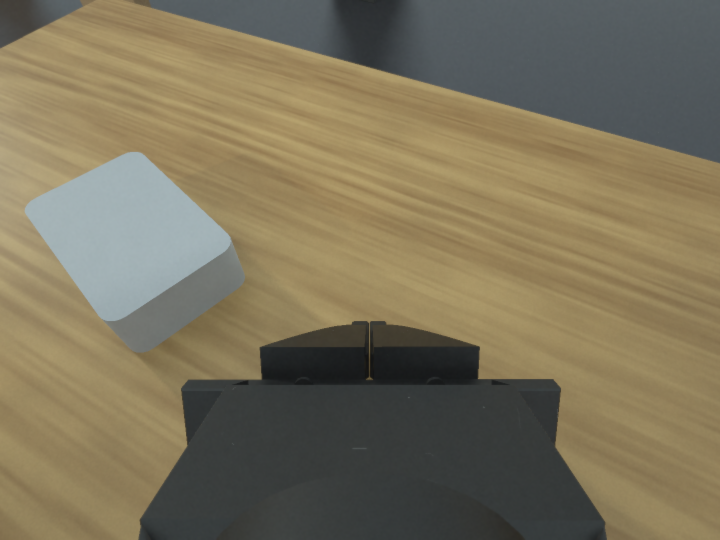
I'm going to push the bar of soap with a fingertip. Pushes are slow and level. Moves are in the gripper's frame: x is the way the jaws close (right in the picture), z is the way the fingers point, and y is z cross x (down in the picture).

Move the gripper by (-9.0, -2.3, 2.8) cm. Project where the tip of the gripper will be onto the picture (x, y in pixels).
(169, 261)

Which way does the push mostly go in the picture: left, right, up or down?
left

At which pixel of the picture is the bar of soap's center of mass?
(137, 243)

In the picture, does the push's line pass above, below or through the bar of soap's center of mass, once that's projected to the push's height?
Through it

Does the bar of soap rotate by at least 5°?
No
